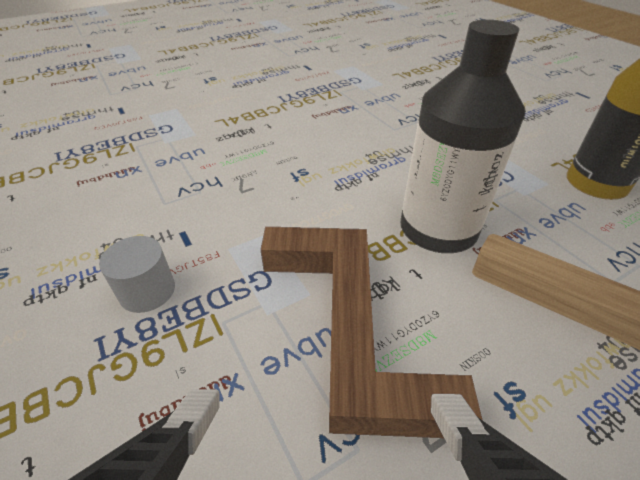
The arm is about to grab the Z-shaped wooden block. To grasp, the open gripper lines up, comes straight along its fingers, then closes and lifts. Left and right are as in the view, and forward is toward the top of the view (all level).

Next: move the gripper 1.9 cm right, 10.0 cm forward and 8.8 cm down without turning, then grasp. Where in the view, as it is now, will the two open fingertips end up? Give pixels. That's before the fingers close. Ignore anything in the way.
[296, 311] and [404, 313]

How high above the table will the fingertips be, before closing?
0.4 cm

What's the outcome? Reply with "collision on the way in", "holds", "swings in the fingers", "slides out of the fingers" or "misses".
holds

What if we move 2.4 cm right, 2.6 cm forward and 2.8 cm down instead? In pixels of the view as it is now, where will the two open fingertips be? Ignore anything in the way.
[296, 370] and [462, 373]

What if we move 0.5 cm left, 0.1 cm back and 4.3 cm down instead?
[224, 447] and [399, 451]

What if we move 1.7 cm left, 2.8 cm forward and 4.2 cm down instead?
[209, 380] and [365, 383]

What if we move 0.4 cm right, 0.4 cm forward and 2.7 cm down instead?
[242, 420] and [425, 423]

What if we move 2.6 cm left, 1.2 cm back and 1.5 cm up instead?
[116, 415] and [359, 420]

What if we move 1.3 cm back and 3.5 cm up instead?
[187, 391] and [466, 396]

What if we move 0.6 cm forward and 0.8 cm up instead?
[218, 371] and [432, 375]
